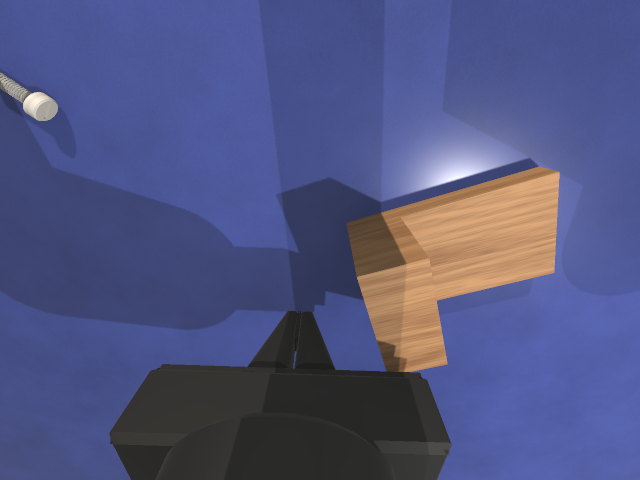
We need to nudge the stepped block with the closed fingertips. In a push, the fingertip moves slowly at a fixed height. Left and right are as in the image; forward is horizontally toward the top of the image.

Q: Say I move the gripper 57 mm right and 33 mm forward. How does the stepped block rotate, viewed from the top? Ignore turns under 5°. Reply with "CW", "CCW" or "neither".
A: neither

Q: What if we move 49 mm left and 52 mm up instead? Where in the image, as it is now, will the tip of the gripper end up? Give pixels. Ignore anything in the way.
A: (168, 404)

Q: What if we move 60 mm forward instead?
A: (295, 220)

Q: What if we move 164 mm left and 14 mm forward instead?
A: (7, 294)
